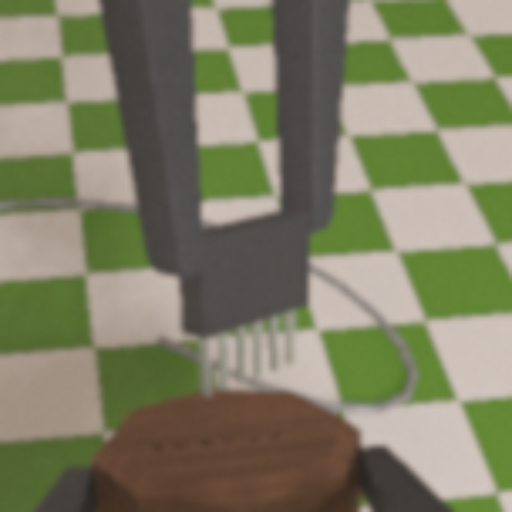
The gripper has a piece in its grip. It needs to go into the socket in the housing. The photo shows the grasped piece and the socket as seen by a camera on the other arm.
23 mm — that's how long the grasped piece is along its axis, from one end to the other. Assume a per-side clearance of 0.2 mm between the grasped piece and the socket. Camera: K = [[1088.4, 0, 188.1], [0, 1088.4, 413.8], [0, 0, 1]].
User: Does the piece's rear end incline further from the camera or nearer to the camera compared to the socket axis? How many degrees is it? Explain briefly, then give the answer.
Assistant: Leading end at (249, 379)
20 mm back along its center line: (246, 242)
If it were straight, that would be at (243, 244)
The difference has a component of 1.0 px further from the camera
At about 1.74 px/mm, that's 1.0 / 1.74 = 0.6 mm
Its rear end leans asin(0.6 / 20) = 2° that way, so its leading end points nearer to the camera
Answer: Further, 2°

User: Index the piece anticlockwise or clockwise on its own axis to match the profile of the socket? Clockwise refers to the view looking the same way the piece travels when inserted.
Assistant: Clockwise

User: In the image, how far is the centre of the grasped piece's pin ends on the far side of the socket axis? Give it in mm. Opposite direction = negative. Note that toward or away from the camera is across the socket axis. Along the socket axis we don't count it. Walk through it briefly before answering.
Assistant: Leading end at (249, 379), socket at (217, 440)
Gap along the axis ≈ 8.6 mm
Pushed straight in, it lands at (252, 433)
Its miss has a component of 5.3 px further from the camera
Scale that way ≈ 2.73 px/mm
Offset = 5.3 / 2.73 = 1.9 mm
Answer: 1.9
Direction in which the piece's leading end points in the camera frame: [0.04, 0.93, 0.36]
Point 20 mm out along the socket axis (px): (208, 310)
